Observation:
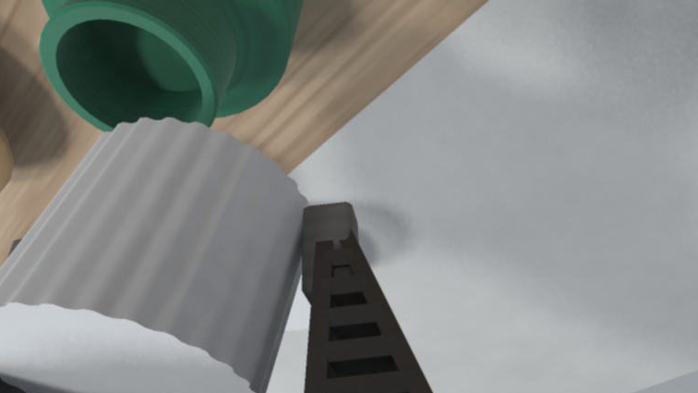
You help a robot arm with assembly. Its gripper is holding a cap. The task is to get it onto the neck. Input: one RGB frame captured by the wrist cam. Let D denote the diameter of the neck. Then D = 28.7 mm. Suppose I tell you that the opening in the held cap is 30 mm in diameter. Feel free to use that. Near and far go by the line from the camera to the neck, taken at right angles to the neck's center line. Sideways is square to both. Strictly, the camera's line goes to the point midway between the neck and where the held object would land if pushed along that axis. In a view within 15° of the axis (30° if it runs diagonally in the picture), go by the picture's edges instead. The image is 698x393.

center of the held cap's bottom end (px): (206, 207)
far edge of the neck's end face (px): (113, 136)
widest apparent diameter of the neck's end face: 187 px
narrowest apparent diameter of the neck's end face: 119 px
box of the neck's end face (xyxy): [42, 6, 214, 147]
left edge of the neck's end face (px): (42, 41)
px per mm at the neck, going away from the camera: 4.4
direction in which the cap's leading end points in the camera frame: [0.09, -0.77, 0.63]
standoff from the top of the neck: 21.6 mm
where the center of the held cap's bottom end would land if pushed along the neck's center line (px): (233, 126)
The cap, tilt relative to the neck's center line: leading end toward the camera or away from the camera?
toward
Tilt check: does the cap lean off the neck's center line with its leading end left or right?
right
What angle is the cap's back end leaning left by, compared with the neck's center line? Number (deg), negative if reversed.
+5.1
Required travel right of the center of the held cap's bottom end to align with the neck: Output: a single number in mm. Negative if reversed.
-17.7
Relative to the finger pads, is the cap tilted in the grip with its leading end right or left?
right
